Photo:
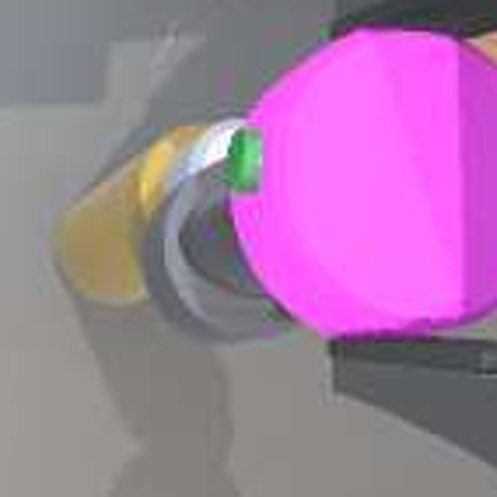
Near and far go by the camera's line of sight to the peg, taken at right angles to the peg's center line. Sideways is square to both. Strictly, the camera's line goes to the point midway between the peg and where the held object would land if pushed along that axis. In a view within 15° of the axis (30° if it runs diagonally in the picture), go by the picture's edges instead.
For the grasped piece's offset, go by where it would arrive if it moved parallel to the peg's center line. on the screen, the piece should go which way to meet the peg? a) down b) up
b

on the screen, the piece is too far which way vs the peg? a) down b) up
a

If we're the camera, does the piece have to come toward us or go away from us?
away from us

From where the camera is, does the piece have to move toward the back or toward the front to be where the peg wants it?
back

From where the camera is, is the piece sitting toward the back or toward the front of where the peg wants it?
front

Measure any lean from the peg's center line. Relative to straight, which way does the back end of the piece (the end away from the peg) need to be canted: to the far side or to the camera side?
Far side

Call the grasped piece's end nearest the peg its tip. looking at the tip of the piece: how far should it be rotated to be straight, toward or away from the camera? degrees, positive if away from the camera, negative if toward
-2°

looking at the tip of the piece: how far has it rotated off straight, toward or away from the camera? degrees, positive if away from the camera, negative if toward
+2°
